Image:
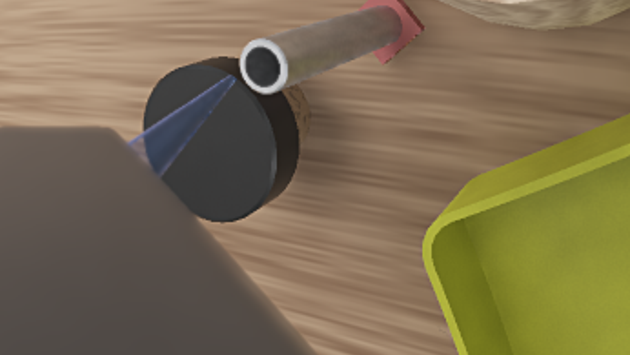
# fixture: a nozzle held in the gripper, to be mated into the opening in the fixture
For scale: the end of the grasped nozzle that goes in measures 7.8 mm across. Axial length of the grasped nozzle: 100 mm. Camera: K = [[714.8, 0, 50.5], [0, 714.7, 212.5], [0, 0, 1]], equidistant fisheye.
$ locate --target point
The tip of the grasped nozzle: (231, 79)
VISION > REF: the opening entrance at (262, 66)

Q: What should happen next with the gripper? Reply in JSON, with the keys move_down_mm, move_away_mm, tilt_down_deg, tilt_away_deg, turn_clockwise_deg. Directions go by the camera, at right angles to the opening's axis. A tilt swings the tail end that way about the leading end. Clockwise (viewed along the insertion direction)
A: {"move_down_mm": -0.2, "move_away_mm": 3.5, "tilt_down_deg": -9, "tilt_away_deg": 14, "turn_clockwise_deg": 0}
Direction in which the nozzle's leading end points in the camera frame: [0.50, -0.42, 0.75]
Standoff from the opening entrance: 17.0 mm
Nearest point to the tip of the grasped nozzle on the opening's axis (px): (216, 83)
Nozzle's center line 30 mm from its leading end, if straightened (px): (124, 118)
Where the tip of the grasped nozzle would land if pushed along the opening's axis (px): (276, 63)
